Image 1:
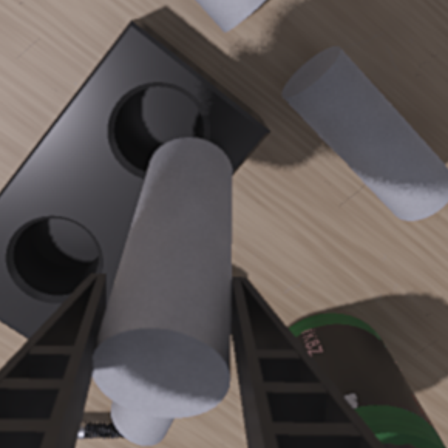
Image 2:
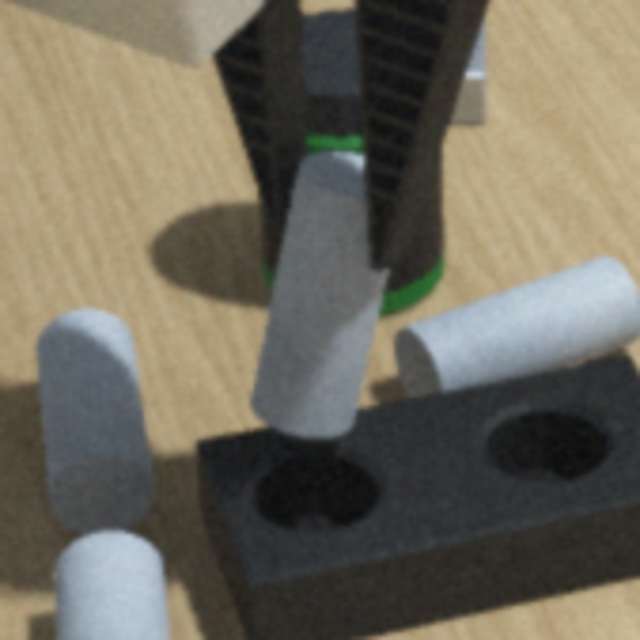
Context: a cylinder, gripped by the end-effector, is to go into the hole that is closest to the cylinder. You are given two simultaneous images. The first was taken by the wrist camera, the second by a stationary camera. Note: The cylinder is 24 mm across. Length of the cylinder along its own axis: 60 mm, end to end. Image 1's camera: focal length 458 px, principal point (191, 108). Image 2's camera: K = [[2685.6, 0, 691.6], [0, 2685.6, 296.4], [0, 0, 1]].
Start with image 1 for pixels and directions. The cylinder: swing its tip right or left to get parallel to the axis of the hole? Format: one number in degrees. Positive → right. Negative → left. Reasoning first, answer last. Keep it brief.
Tip at (190, 173)
50 mm back along its center line: (167, 325)
If it were straight, that would be at (195, 272)
The difference has a component of 23.7 px left
At about 5.41 px/mm, that's 23.7 / 5.41 = 4.4 mm
Its back end leans asin(4.4 / 50) = 5° that way, so its tip points right
So: -5

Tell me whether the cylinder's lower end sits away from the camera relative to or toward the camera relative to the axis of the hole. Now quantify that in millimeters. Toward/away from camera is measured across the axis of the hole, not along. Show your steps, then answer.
Image 1: tip at (190, 173), hole at (158, 132)
Image 2: tip at (302, 410), hole at (315, 487)
Let g be the gap along the axis, d the offset away from image 1's camera, and s the offset to the right in image 1
s ≈ 10.2 mm
In image 1 it looks 9.8 mm out along the axis: 0.27 g + 0.95 d - 0.13 s = 9.8
In image 2 it looks 17.7 mm out along the axis: 0.79 g + 0.46 d + 0.42 s = 17.7
Solving: g = 12.2 mm, d = 8.3 mm
So: away, 8.3 mm

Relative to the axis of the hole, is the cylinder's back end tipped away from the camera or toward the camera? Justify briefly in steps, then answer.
If it were straight, the cylinder would be seen about 21° from end-on
It's seen about 35° from end-on
Its back end leans 35 - 21 = 14° away from the camera, so its tip points toward the camera
So: away

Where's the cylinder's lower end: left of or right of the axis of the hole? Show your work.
Tip at (190, 173), hole at (158, 132)
Gap along the axis ≈ 12.4 mm
Pushed straight in, it lands at (190, 159)
Its miss has a component of 32.8 px right
Scale that way ≈ 3.22 px/mm
Offset = 32.8 / 3.22 = 10.2 mm
So: right

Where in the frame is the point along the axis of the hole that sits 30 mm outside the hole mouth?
(152, 165)

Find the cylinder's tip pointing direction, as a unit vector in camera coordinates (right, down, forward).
[0.09, -0.45, 0.89]

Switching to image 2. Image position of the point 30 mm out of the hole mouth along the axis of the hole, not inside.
(309, 381)

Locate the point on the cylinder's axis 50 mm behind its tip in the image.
(344, 215)

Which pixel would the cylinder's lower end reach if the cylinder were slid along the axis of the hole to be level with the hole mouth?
(304, 453)

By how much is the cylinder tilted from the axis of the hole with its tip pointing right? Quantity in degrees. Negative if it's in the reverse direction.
-14
